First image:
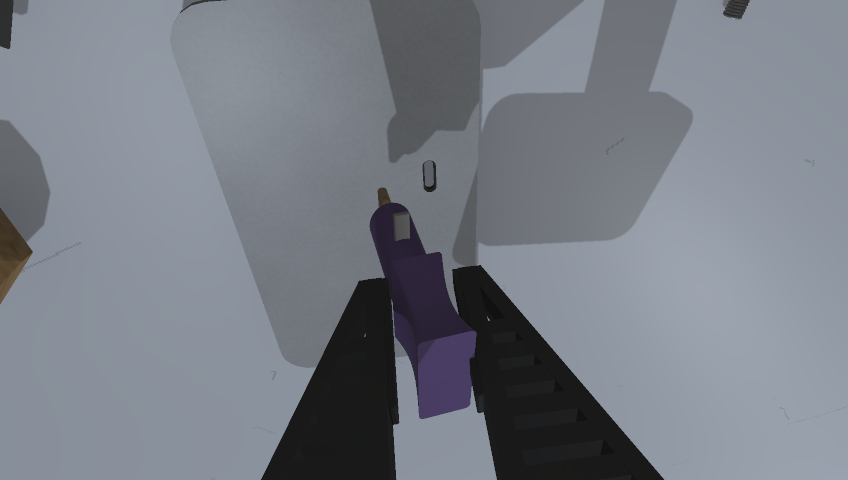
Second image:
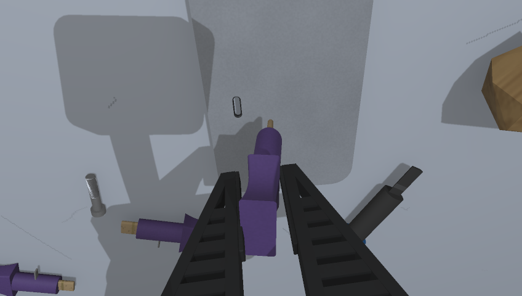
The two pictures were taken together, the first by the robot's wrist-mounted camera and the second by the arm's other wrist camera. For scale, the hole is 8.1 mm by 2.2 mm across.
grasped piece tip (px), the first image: (382, 201)
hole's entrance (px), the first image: (429, 176)
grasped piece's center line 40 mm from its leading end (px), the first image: (436, 350)
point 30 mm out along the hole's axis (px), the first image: (448, 267)
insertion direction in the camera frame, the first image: [-0.12, -0.66, 0.74]
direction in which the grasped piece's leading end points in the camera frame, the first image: [-0.28, -0.64, 0.72]
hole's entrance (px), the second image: (237, 107)
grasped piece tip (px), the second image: (270, 128)
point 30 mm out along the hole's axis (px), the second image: (238, 156)
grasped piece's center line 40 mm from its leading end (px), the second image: (260, 213)
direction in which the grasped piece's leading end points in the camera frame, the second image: [0.08, -0.59, 0.81]
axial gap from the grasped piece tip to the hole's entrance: 11.4 mm
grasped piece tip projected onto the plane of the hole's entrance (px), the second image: (267, 112)
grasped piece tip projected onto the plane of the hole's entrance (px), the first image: (379, 170)
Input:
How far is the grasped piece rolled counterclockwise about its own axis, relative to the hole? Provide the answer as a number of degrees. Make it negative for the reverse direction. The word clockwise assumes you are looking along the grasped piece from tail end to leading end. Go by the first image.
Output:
-2
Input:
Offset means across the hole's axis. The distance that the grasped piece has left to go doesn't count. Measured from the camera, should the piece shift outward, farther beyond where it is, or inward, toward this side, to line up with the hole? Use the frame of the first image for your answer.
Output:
Outward
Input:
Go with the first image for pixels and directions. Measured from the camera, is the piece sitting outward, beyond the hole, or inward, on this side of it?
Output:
Inward
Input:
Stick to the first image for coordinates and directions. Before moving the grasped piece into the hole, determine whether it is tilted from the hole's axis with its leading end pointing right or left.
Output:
left
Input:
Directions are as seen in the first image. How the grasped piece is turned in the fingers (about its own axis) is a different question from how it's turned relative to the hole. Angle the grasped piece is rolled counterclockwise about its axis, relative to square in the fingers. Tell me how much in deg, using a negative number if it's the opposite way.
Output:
-5
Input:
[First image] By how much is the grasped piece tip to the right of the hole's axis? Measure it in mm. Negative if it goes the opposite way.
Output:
-11.1
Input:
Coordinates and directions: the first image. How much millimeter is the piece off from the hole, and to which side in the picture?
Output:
11.1 mm to the left
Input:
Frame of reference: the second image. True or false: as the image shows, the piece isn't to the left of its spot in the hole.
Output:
True
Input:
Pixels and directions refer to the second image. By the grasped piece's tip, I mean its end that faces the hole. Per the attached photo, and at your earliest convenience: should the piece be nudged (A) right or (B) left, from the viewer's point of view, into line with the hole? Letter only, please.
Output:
B
